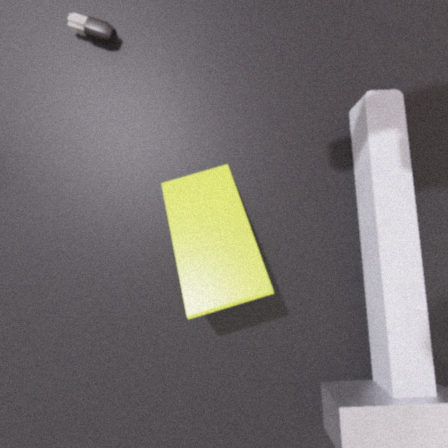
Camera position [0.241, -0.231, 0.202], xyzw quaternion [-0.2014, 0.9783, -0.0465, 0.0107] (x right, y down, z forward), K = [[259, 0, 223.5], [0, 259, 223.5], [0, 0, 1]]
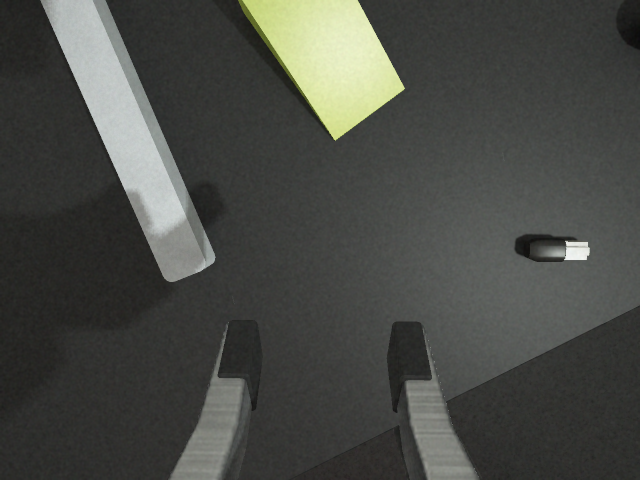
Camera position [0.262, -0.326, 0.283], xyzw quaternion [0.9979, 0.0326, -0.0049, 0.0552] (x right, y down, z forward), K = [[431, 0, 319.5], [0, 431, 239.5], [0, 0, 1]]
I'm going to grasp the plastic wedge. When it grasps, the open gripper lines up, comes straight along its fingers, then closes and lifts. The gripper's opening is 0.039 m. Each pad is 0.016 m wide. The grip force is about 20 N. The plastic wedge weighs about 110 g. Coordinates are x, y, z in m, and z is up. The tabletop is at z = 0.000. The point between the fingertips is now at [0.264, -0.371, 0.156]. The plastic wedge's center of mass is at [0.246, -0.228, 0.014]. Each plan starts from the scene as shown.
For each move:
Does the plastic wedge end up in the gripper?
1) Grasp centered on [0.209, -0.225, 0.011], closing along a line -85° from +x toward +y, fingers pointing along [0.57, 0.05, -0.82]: No
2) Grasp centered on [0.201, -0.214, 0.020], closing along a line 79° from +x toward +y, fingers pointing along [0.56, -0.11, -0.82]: No
